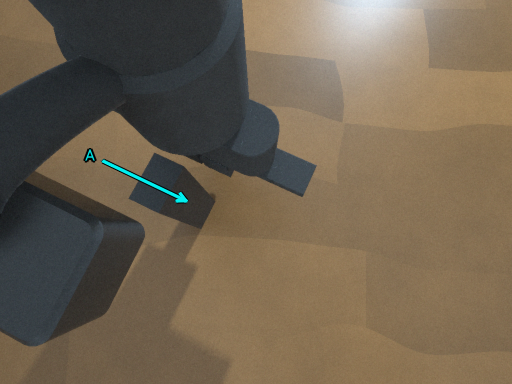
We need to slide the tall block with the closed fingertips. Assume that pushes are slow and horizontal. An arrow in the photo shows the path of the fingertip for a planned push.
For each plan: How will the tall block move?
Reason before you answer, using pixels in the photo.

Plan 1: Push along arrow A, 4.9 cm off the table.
Center of mass: (183, 200)
Path: (103, 161) to (185, 200)
The push is 4.9 cm up, and the edge of the base is 0.8 cm past the center of mass.
Tipping takes table friction over about 0.2, and most tables have more.
Answer: It starts to tip over.
